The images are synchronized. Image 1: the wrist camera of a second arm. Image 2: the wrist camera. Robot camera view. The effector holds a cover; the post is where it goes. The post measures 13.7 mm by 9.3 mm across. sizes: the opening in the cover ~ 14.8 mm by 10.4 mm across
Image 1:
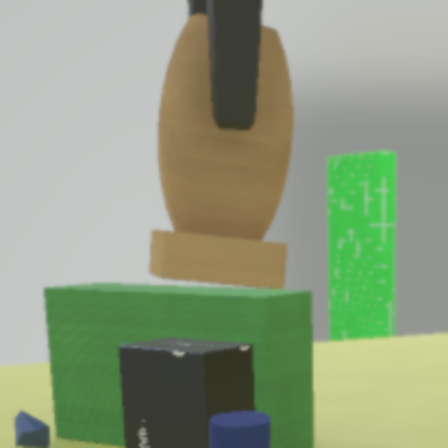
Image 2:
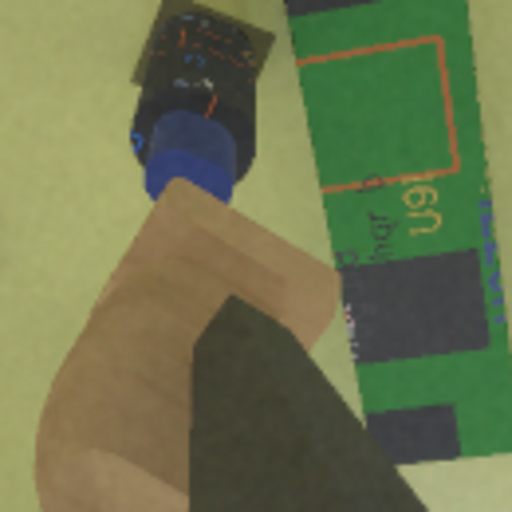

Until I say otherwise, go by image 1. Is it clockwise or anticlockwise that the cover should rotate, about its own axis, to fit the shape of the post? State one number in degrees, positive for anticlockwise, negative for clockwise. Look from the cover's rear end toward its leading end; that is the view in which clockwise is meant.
8
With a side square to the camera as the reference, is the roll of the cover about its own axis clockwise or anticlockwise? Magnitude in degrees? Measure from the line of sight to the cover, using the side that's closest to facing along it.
11 degrees anticlockwise
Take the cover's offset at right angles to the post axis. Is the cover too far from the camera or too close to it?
Too close to the camera, by 1 mm.
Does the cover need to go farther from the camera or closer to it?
Farther from the camera, by 1 mm.
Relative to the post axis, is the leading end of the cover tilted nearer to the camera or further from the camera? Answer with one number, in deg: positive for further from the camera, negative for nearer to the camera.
-9
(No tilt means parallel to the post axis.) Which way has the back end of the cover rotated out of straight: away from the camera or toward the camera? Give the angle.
Away from the camera, 9°
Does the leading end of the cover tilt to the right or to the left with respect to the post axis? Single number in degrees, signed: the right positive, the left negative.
-3
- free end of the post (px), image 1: [240, 419]
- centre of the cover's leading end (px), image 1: [215, 281]
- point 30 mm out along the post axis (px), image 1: [243, 284]
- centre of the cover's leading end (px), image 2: [220, 284]
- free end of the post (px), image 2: [188, 184]
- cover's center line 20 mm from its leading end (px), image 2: [190, 364]
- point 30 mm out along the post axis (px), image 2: [179, 260]
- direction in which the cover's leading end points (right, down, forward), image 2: [0.21, -0.45, 0.87]
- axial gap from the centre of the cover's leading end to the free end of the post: 31 mm
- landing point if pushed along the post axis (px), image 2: [223, 203]
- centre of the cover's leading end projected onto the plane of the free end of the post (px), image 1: [214, 420]
